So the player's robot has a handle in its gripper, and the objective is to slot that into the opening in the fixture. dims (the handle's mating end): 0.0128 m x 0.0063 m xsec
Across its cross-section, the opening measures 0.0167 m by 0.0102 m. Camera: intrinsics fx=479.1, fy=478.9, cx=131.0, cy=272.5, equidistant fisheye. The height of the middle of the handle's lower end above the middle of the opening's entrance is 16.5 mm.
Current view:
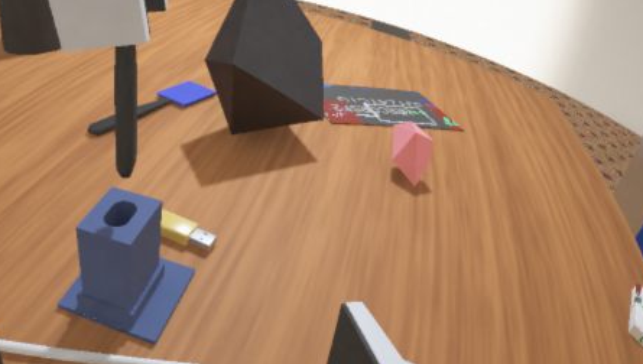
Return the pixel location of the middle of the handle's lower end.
(126, 172)
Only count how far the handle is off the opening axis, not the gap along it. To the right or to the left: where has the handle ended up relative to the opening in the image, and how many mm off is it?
To the right, 2.5 mm
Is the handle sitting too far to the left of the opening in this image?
No
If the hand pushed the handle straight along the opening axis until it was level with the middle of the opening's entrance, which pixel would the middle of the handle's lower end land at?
(126, 208)
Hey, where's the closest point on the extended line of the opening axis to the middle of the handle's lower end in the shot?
(119, 178)
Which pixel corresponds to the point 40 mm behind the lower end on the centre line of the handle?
(125, 71)
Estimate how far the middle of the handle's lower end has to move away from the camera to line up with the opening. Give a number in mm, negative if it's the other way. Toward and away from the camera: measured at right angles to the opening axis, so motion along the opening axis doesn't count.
-3.4
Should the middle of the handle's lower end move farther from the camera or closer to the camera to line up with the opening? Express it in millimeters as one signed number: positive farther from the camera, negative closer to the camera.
-3.4
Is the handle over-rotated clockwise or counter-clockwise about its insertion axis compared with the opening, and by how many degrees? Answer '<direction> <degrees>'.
counter-clockwise 14
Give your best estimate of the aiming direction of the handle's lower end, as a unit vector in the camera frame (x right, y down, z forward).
[0.00, 0.70, 0.71]
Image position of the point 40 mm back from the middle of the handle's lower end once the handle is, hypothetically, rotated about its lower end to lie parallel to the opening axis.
(126, 71)
